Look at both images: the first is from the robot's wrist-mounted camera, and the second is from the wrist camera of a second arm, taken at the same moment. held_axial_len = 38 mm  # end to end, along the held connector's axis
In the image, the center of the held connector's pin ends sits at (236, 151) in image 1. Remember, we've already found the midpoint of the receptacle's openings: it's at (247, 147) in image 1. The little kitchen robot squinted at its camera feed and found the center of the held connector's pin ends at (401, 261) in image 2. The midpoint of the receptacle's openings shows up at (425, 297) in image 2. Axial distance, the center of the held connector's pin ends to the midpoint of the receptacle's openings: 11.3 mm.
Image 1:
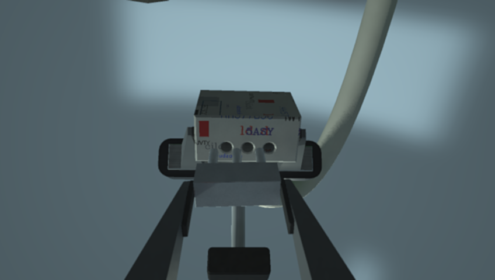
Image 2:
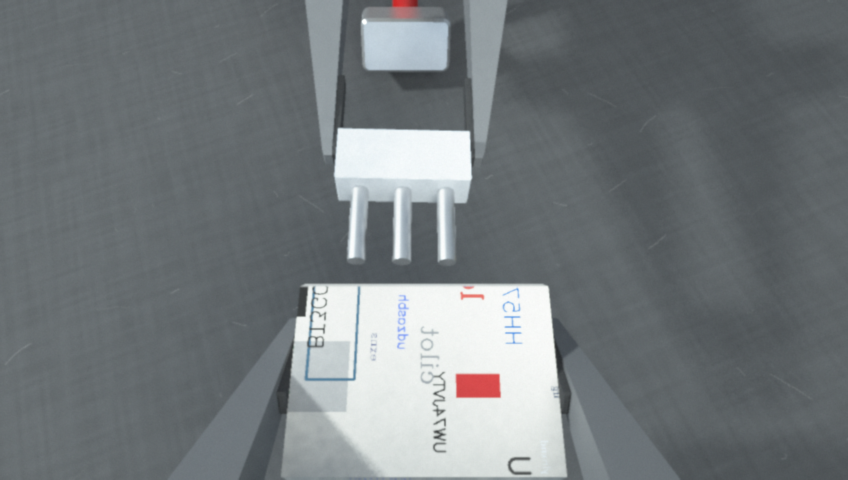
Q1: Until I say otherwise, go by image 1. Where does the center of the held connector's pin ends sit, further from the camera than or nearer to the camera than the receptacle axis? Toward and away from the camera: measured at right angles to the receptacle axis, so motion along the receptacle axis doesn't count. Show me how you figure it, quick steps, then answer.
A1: Image 1: leading end at (236, 151), receptacle at (247, 147)
Image 2: leading end at (401, 261), receptacle at (425, 297)
Let g be the gap along the axis, d the offset away from image 1's camera, and s the offset to the right in image 1
s ≈ -6.1 mm
In image 1 it looks 1.6 mm out along the axis: 0.47 g + 0.88 d + 0.03 s = 1.6
In image 2 it looks 9.3 mm out along the axis: 0.93 g + 0.36 d - 0.03 s = 9.3
Solving: g = 11.4 mm, d = -4.0 mm
Answer: nearer
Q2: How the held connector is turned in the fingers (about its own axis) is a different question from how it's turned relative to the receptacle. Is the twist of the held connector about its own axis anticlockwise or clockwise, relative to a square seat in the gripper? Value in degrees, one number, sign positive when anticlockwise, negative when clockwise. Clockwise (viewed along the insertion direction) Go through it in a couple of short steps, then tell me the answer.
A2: Across its leading end, its midline runs from (209, 152) to (263, 151)
Square in the fingers, that would run from (209, 152) to (263, 151)
So it's rolled about 0°
Answer: 0
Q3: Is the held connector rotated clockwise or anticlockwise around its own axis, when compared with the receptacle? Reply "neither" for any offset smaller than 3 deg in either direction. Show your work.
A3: Across its leading end, its midline runs from (209, 152) to (263, 151)
Matched to the receptacle, that would run from (209, 151) to (263, 152)
So it's rolled about 2° anticlockwise
Answer: neither
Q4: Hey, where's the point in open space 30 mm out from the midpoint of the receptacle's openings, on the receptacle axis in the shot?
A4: (250, 177)
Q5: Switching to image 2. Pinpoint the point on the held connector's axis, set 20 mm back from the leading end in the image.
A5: (402, 196)
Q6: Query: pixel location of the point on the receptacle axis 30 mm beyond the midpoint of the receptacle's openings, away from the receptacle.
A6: (425, 193)
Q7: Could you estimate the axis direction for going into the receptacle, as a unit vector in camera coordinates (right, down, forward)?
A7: [0.00, 0.89, -0.45]
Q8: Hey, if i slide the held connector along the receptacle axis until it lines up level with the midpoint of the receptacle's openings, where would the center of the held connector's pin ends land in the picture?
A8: (400, 302)
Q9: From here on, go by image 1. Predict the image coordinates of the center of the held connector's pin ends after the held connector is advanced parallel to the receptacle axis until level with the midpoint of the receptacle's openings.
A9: (236, 142)
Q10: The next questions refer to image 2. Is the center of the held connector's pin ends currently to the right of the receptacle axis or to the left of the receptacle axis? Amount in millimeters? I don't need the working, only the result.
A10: 6.3 mm left
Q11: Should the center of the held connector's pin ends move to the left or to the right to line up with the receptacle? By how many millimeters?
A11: 6.3 mm right
